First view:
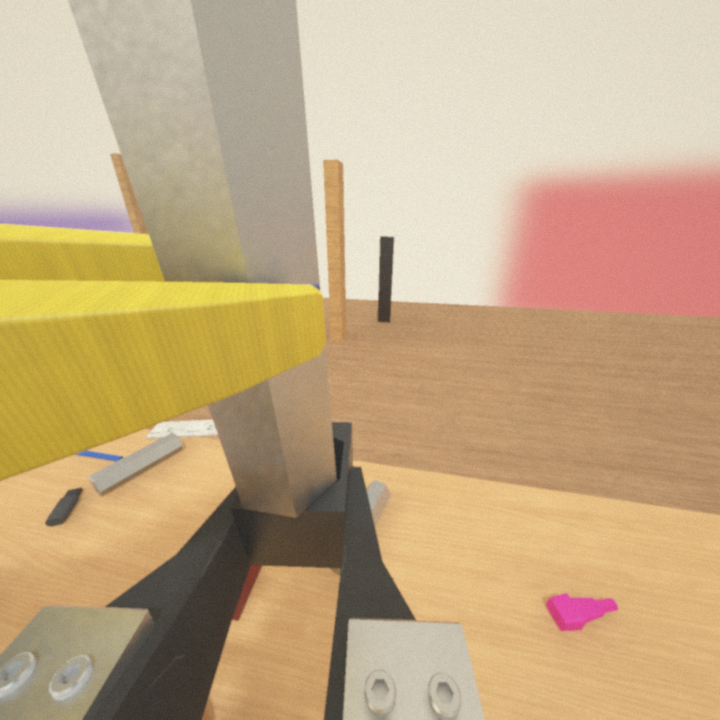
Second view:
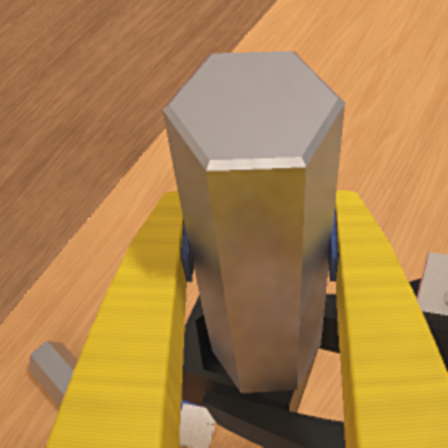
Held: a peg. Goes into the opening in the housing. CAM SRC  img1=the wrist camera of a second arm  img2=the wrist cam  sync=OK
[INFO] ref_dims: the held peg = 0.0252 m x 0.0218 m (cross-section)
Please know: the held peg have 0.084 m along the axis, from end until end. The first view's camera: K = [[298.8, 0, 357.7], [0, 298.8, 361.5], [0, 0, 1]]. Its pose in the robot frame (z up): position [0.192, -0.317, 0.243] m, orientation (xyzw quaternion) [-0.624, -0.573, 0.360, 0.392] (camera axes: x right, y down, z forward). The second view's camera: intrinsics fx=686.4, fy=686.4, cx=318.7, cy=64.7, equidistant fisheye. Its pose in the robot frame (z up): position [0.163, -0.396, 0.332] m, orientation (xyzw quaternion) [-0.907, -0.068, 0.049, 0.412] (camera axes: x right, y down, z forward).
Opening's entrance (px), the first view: [300, 458]
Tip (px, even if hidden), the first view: [288, 475]
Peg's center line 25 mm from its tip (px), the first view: [272, 396]
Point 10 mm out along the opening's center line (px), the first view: [296, 431]
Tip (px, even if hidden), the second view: [266, 350]
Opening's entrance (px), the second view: [246, 336]
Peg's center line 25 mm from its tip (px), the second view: [263, 302]
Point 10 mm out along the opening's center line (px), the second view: [244, 318]
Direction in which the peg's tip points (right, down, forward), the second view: [-0.04, 0.73, 0.68]
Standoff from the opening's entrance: 0.2 mm
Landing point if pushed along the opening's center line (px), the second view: [266, 350]
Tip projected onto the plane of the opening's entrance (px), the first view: [288, 476]
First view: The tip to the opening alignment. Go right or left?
Right
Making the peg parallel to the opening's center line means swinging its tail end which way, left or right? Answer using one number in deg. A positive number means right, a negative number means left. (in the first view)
0.4
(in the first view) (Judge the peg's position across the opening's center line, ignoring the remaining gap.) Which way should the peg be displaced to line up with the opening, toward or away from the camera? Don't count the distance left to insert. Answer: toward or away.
away
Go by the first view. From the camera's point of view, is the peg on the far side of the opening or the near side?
The near side
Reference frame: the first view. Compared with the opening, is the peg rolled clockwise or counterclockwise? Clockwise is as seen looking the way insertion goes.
Counterclockwise
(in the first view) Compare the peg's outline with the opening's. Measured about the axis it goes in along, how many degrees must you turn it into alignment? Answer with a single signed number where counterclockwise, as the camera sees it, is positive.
-21.8 degrees
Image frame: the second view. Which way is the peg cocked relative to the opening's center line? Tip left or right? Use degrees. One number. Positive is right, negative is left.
0.0
